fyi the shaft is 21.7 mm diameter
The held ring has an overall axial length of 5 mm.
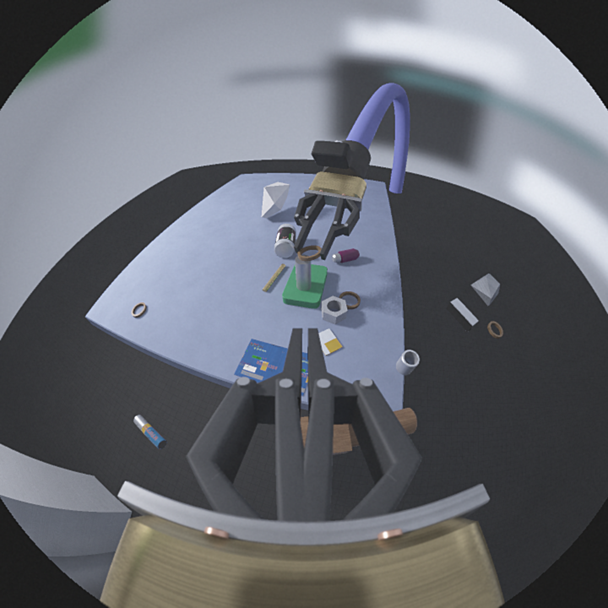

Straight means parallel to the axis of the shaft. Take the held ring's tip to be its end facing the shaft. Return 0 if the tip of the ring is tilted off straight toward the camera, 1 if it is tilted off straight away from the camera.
0
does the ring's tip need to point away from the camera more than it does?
yes
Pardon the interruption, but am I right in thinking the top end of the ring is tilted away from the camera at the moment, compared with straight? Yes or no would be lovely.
Yes
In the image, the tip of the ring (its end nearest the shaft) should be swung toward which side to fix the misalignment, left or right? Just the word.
left
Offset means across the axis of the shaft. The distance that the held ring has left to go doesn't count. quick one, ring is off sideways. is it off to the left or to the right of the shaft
to the right
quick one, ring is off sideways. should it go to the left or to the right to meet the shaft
to the left
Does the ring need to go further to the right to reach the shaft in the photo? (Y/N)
N
